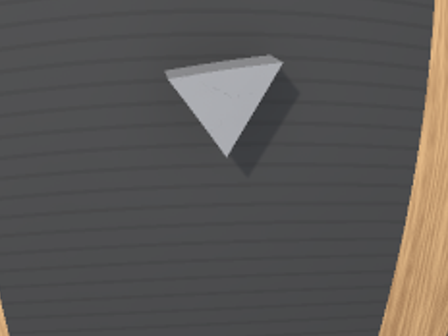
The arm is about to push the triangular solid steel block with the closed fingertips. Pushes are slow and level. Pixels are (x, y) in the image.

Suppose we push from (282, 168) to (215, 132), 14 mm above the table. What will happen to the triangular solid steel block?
It slides, and turns clockwise by about 30° (seen from above).
